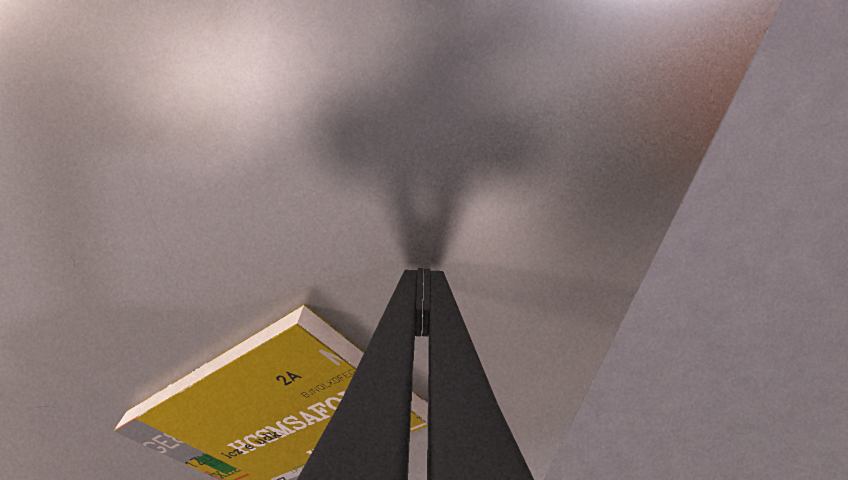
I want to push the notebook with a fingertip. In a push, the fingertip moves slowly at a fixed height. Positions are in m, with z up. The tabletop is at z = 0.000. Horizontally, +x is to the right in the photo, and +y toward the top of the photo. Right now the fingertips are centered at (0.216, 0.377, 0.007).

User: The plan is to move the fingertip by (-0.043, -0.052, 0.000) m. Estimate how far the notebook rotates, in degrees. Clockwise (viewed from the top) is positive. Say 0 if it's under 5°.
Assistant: 0

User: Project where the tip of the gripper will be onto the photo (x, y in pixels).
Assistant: (326, 369)
